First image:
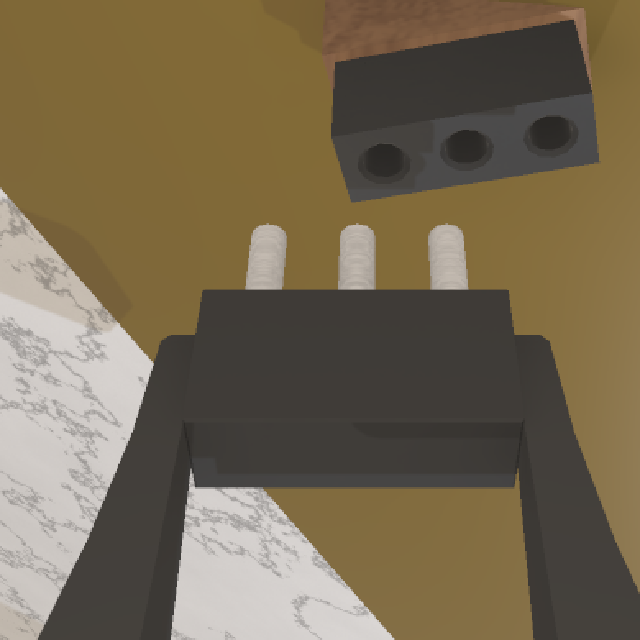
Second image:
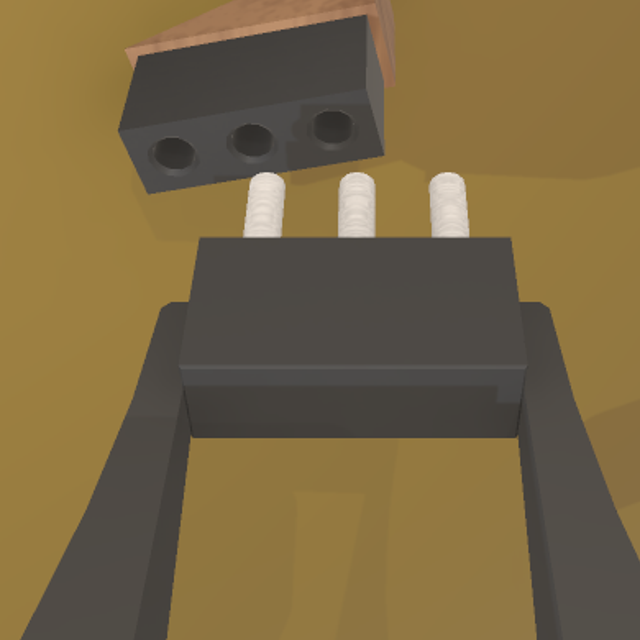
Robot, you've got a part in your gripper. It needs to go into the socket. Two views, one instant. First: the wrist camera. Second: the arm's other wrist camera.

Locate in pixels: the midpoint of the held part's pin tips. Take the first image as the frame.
[357, 237]
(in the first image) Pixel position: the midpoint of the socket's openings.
[466, 150]
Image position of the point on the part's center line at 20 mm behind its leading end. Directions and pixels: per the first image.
[355, 348]
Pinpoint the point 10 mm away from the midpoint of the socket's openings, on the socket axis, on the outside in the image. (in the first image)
[471, 196]
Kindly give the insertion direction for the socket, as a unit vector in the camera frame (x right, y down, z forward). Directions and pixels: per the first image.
[0.00, -0.67, 0.74]
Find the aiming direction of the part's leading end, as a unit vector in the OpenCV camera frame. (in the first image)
[0.00, -0.67, 0.74]
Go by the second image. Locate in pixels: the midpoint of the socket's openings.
[252, 143]
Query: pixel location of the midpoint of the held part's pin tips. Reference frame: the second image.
[357, 185]
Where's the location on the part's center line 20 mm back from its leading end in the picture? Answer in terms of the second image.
[355, 296]
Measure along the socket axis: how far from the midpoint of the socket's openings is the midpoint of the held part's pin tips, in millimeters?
13.7 mm
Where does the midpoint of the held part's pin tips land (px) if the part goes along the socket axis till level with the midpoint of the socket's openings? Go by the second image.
[358, 121]
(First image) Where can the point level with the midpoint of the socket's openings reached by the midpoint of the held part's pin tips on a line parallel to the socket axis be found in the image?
[358, 172]
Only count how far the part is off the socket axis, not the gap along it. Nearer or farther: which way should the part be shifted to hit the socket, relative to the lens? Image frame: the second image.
Farther
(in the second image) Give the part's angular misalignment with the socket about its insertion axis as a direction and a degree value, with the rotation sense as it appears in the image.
clockwise 12.1 deg
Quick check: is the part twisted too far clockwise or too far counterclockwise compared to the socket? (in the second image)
clockwise
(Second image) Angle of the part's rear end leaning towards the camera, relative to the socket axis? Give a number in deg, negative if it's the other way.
0.0
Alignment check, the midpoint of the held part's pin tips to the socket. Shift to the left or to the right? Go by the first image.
Right
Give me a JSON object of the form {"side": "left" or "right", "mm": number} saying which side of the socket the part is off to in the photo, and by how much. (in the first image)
{"side": "left", "mm": 15.7}
